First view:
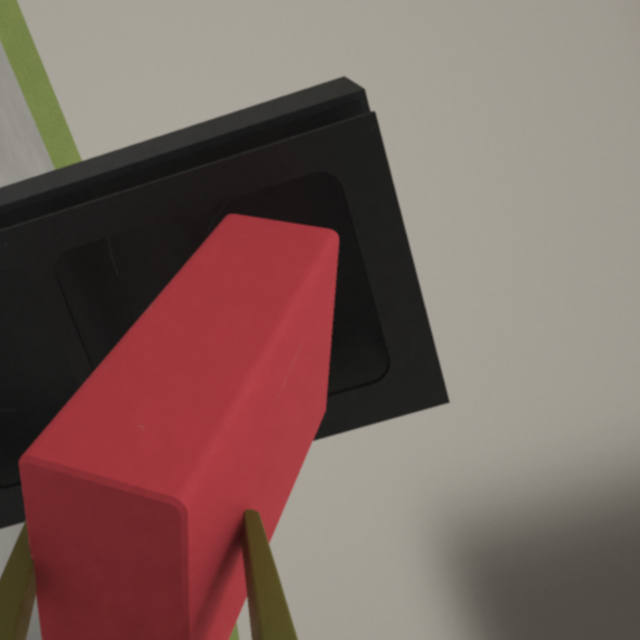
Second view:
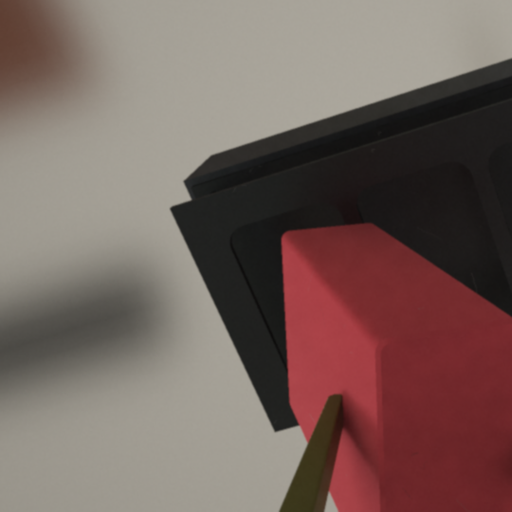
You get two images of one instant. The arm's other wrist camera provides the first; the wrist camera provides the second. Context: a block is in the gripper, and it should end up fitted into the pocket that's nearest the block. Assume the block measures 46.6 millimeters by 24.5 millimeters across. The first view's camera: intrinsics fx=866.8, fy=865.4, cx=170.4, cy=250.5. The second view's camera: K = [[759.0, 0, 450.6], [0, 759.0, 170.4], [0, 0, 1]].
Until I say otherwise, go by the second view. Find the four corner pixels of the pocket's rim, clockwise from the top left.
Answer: [223, 231], [334, 197], [402, 368], [298, 397]
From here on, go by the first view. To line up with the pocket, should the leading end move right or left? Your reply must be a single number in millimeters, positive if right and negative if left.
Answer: 6.3
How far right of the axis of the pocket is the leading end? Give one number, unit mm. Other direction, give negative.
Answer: -6.3
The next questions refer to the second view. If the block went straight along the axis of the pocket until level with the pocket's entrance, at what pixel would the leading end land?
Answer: [338, 297]
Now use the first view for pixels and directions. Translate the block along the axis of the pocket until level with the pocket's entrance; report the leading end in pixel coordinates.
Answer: [272, 301]
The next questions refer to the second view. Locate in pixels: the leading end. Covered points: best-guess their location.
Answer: [332, 314]
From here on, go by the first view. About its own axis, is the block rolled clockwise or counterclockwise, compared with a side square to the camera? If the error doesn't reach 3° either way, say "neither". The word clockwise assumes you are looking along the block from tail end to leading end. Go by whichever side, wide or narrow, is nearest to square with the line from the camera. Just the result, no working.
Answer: counterclockwise
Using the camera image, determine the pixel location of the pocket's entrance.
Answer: [300, 295]
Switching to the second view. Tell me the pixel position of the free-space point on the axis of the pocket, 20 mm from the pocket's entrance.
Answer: [301, 340]
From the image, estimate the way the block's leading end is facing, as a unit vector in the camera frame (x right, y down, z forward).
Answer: [-0.38, -0.13, 0.92]
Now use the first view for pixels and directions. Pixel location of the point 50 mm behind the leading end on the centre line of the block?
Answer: [191, 461]
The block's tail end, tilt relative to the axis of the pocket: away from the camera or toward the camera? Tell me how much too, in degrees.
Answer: away, 1.5°
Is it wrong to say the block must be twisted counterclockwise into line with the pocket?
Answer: No
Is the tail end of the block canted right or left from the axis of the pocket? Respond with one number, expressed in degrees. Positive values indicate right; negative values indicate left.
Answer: -24.6
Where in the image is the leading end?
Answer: [277, 316]
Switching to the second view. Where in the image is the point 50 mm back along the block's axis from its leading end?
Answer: [392, 390]
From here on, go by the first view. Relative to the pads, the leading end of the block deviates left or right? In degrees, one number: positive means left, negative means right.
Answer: -22.4
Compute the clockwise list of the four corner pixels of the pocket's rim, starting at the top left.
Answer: [199, 208], [336, 165], [395, 377], [267, 414]
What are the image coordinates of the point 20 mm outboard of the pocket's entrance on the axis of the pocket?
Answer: [313, 330]
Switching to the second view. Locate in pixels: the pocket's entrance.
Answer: [315, 302]
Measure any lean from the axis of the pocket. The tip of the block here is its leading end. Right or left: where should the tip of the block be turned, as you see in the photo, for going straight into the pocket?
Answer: right
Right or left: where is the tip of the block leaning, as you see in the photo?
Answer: left
